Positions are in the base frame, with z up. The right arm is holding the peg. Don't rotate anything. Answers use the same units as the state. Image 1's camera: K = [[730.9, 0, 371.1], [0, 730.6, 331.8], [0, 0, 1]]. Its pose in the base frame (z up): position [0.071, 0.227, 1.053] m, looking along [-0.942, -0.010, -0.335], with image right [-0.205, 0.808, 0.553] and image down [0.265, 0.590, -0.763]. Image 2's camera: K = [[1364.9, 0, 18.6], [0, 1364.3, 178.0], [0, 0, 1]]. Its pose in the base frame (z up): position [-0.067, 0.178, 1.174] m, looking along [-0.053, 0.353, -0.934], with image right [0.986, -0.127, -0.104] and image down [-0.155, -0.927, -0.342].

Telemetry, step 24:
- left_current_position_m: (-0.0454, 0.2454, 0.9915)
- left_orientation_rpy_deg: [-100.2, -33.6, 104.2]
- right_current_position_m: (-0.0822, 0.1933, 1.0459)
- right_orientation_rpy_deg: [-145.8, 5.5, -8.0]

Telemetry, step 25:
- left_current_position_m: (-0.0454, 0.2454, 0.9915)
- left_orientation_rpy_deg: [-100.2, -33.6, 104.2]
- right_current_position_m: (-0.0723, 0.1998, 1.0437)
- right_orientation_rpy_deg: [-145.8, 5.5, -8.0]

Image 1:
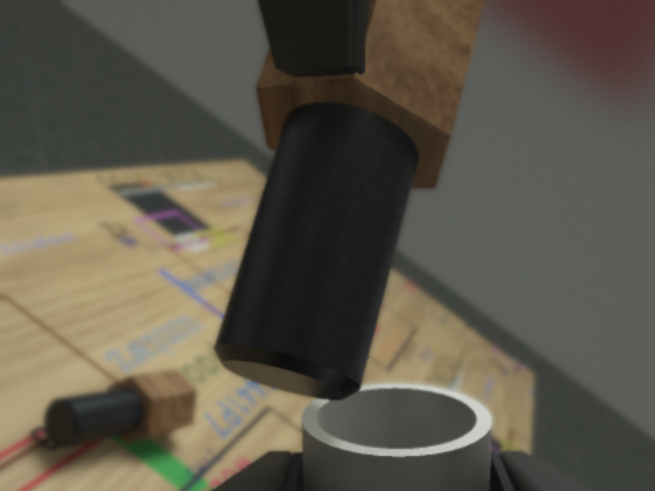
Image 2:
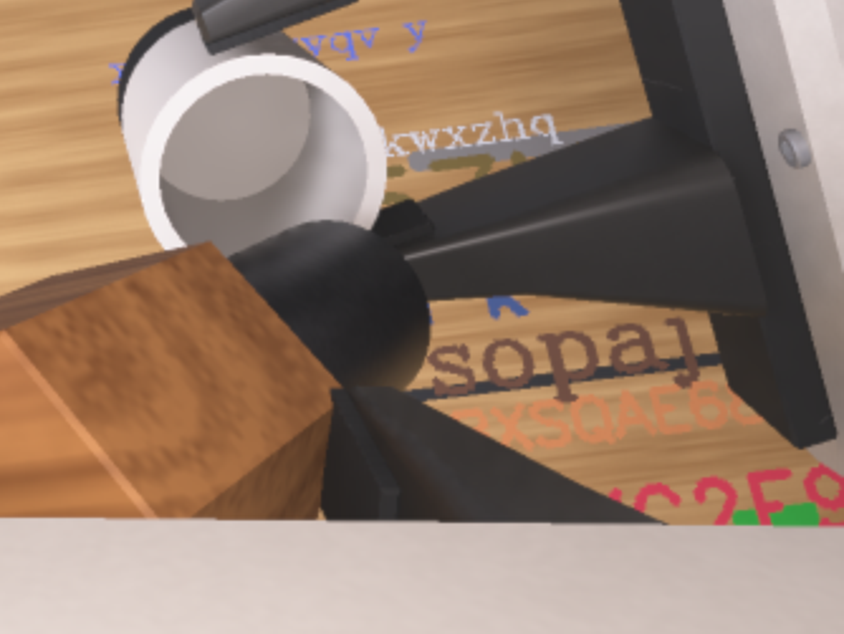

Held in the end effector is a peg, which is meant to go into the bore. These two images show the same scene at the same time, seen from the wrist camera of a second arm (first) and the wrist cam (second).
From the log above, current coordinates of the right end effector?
(-0.0723, 0.1998, 1.0437)

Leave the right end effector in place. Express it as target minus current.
(0.0000, 0.0000, 0.0000)

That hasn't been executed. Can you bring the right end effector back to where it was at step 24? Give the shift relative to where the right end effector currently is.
(-0.0099, -0.0065, 0.0022)

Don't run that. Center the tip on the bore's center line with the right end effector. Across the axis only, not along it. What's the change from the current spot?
(-0.0067, 0.0146, 0.0100)
